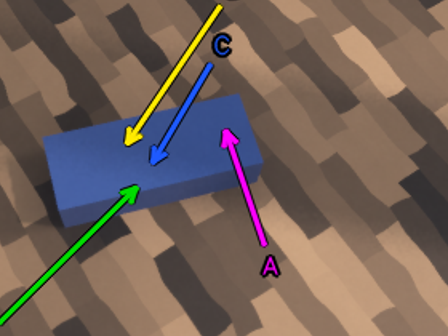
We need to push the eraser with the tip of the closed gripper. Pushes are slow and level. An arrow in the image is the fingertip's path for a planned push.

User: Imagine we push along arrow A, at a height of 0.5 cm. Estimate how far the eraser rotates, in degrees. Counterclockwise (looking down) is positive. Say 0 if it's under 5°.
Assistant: 35
